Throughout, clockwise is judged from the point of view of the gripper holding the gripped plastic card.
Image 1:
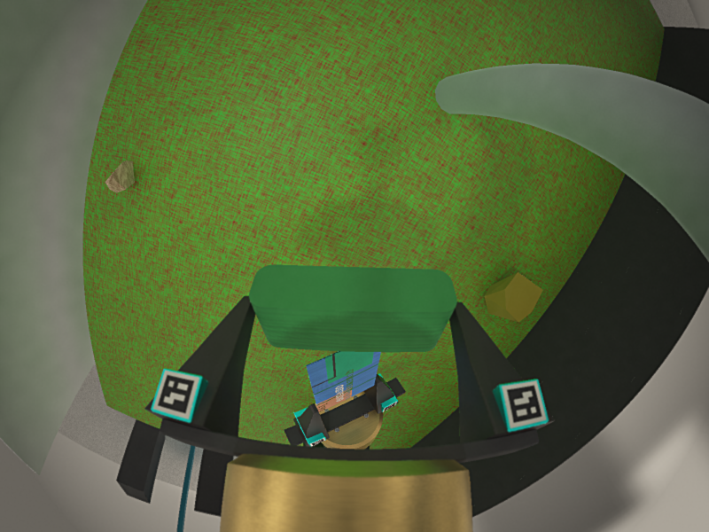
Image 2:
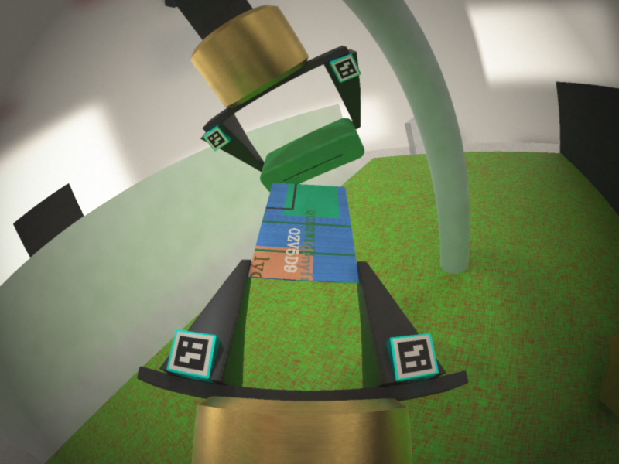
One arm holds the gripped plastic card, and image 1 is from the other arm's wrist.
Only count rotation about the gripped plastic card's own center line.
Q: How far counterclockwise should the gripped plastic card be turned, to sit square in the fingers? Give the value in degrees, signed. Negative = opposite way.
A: 1
